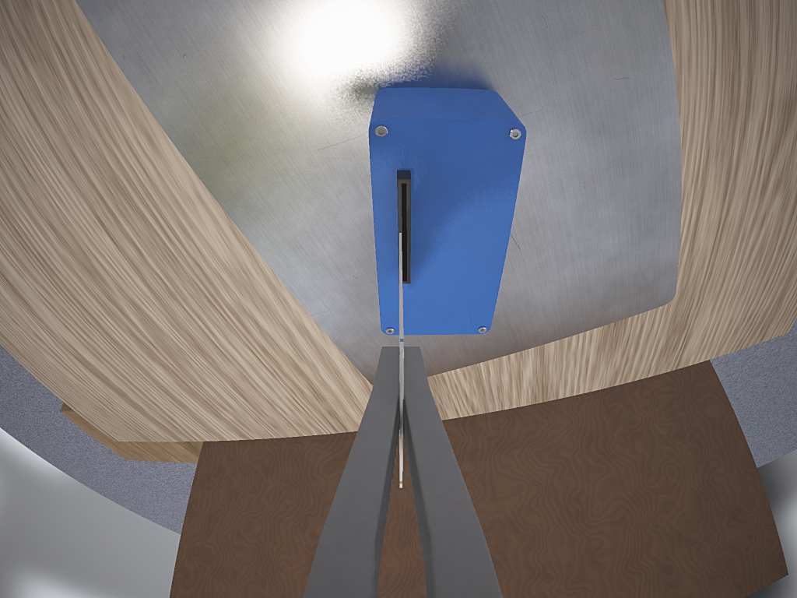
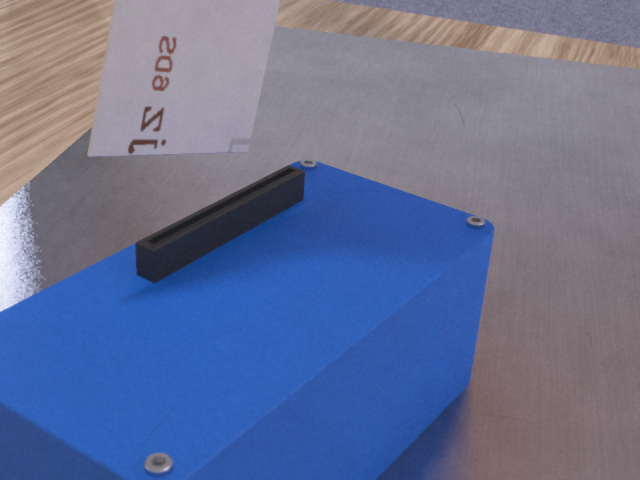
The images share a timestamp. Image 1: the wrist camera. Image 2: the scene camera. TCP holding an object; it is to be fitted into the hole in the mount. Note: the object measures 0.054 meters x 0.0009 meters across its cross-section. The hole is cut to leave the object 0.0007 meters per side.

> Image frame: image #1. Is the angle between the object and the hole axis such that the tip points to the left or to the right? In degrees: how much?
0°

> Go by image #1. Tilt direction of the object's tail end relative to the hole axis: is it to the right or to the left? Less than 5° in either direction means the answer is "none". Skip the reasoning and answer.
none
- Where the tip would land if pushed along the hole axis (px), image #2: (176, 222)
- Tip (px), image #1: (400, 289)
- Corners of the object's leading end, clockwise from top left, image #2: (92, 155), (241, 151), (244, 152), (95, 157)
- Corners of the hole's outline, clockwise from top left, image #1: (401, 183), (406, 183), (406, 281), (402, 281)
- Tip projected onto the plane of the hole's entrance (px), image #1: (400, 264)
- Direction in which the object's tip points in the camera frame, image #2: [-0.23, 0.94, 0.24]
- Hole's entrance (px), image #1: (404, 236)

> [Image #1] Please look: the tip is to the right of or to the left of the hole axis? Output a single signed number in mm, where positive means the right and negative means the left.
-2.1

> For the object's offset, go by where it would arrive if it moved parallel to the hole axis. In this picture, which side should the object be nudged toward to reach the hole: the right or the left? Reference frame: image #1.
It should be nudged toward the right.
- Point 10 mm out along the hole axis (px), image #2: (227, 166)

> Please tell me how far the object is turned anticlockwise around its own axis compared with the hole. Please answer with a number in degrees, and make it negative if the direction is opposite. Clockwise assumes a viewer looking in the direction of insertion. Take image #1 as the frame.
-1

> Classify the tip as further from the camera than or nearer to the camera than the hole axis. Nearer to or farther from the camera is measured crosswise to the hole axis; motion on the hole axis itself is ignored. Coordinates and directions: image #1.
Further
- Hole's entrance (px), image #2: (227, 202)
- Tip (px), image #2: (175, 154)
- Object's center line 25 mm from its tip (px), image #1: (400, 318)
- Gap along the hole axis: 18.1 mm
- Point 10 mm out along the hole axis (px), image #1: (404, 249)

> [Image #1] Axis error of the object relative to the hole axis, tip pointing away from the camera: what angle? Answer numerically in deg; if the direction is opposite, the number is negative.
+16
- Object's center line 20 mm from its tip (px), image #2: (192, 69)
